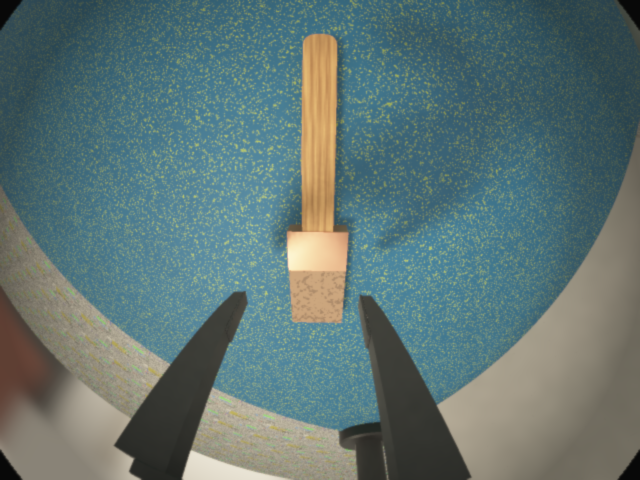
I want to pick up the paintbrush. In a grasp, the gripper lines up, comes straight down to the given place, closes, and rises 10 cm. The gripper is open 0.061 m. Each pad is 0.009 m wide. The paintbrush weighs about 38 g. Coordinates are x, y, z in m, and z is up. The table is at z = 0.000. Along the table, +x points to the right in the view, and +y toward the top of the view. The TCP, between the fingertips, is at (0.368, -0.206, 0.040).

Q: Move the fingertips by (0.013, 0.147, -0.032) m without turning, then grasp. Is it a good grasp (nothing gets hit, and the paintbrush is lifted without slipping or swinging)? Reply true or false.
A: false

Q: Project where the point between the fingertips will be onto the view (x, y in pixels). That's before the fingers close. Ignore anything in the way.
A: (326, 31)
